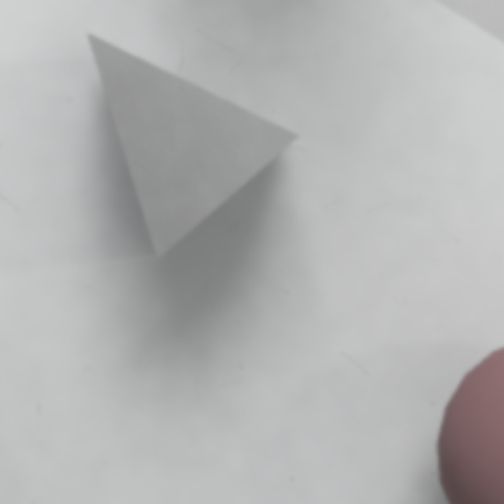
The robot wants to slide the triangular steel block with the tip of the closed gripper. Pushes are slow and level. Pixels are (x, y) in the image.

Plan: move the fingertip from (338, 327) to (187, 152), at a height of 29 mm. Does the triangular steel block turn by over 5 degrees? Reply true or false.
false
